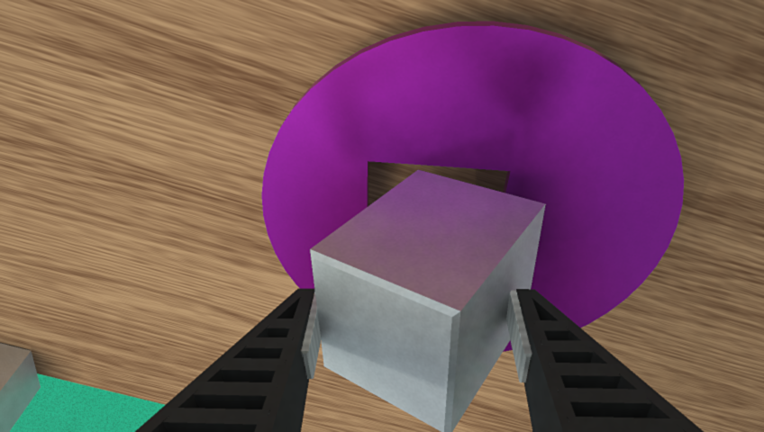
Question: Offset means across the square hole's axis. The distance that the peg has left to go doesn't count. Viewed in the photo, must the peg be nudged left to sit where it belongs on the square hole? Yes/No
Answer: Yes
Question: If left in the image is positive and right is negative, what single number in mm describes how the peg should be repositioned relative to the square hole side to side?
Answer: +13 mm
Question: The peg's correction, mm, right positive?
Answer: -13 mm
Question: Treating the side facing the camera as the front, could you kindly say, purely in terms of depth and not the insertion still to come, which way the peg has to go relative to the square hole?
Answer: Toward the back
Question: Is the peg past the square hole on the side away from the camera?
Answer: No
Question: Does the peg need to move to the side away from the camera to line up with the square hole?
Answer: Yes
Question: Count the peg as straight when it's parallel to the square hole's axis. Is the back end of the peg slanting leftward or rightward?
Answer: It slants leftward.
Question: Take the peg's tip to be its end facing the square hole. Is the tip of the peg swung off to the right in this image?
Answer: Yes.
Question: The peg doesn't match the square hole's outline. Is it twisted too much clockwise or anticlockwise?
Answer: anticlockwise
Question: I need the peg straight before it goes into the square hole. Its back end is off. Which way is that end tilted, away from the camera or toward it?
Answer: Toward the camera.
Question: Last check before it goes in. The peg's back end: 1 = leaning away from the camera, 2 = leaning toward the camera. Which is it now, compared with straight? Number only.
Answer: 2
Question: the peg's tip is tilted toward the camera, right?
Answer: no
